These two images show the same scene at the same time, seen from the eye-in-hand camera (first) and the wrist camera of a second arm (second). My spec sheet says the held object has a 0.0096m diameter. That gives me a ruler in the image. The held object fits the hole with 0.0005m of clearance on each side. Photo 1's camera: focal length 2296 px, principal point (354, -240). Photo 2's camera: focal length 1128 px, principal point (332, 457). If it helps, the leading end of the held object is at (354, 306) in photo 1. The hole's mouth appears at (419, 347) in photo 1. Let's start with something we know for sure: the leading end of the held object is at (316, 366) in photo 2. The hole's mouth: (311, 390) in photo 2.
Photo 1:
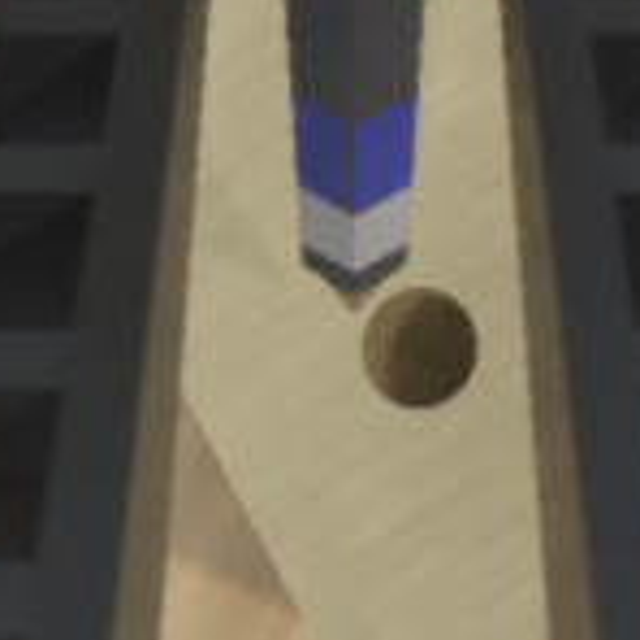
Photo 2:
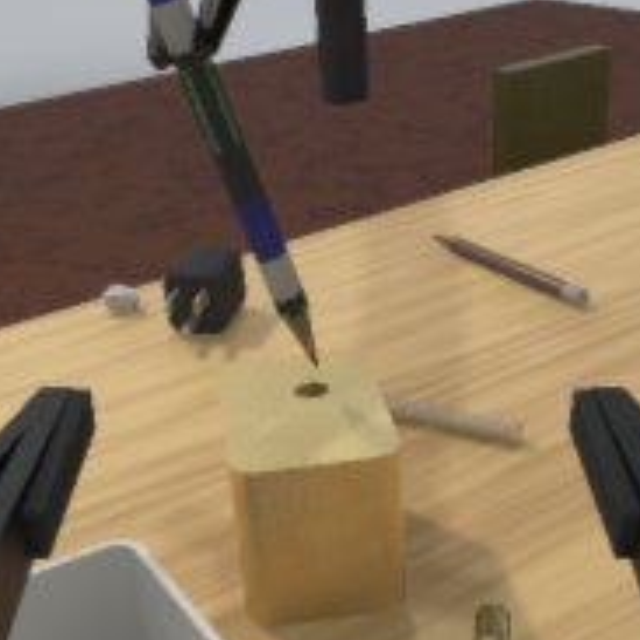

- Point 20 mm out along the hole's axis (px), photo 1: (367, 315)
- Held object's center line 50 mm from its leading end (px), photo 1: (354, 89)
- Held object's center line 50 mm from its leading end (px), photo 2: (255, 216)
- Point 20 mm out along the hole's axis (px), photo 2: (306, 330)
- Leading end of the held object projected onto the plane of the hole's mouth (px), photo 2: (319, 395)
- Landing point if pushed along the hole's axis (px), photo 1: (380, 322)

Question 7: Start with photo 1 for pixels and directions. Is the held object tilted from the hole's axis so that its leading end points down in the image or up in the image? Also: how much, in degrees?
Down, 8°

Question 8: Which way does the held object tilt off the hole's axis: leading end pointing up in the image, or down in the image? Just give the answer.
Down

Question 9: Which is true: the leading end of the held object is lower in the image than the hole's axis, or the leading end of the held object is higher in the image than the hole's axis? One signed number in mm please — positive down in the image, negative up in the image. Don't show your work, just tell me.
-2

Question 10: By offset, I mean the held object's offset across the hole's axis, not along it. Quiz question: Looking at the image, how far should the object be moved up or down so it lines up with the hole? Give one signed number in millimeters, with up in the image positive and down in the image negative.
-2 mm

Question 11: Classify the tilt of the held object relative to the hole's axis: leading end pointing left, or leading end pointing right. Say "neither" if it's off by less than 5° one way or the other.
Left

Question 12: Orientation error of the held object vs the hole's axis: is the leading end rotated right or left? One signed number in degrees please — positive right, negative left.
-14

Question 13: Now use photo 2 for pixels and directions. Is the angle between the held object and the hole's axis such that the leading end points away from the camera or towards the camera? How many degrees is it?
Away, 1°

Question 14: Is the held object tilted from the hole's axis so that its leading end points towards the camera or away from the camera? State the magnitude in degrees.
Away, 1°
